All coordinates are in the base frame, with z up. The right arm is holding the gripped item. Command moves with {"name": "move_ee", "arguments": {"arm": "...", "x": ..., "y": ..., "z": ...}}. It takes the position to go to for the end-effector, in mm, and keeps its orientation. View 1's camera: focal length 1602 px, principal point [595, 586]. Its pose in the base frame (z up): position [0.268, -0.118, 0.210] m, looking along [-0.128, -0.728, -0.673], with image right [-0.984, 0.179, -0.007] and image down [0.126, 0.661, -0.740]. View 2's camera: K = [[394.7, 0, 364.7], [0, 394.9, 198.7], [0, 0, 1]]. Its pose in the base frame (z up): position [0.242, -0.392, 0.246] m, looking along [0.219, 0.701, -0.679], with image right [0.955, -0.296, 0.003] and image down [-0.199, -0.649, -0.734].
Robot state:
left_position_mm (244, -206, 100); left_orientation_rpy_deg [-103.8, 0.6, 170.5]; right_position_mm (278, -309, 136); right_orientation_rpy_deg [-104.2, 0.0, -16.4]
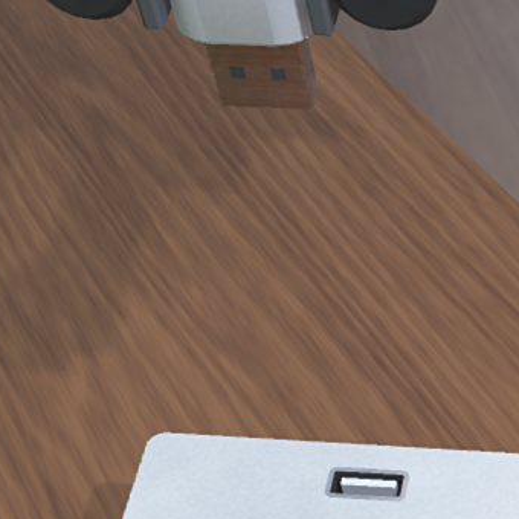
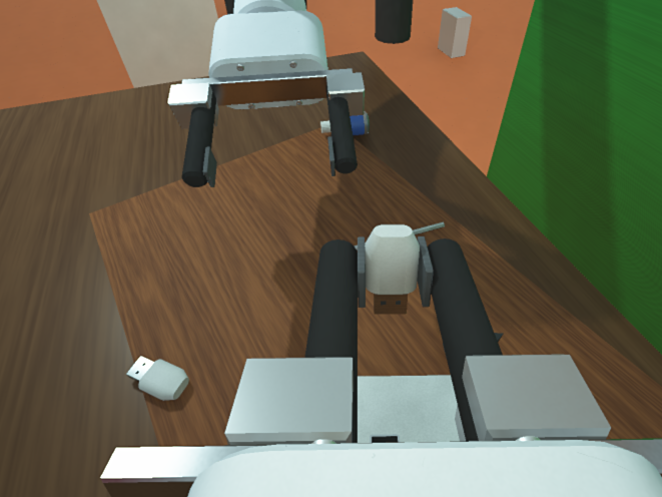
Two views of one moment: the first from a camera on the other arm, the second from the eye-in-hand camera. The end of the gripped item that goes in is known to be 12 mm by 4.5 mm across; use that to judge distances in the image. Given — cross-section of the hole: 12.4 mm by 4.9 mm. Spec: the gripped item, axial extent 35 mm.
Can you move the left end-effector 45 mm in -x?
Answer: {"name": "move_ee", "arguments": {"arm": "left", "x": 199, "y": -206, "z": 100}}
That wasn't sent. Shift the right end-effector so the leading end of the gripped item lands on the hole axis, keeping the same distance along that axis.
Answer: {"name": "move_ee", "arguments": {"arm": "right", "x": 278, "y": -309, "z": 136}}
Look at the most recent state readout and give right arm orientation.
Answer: [-104.2, 0.0, -16.4]
